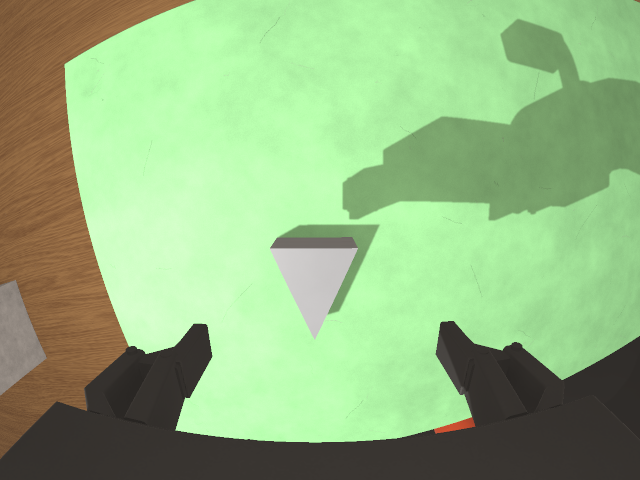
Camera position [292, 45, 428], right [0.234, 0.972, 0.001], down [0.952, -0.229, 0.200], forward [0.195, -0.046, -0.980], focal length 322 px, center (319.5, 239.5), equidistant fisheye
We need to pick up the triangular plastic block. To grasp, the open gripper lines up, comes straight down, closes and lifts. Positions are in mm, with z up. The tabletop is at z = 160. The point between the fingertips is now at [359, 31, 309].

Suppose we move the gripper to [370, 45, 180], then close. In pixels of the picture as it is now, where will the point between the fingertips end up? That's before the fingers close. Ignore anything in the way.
[342, 270]

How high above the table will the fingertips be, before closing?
20 mm

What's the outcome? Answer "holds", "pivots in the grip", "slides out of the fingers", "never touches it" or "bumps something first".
holds
